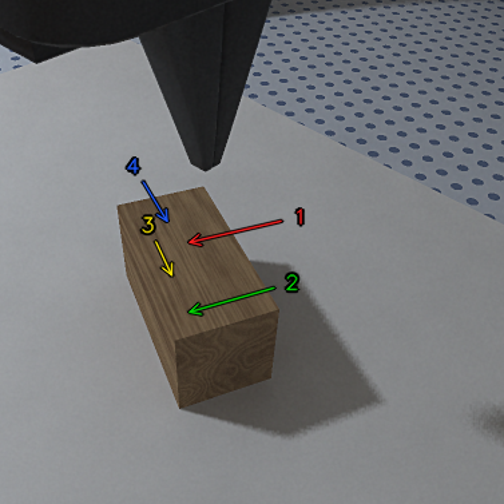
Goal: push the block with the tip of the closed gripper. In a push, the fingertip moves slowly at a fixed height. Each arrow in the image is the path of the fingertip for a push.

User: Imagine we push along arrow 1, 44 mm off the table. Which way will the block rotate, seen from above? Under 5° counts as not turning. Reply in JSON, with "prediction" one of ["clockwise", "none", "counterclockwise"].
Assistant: {"prediction": "counterclockwise"}
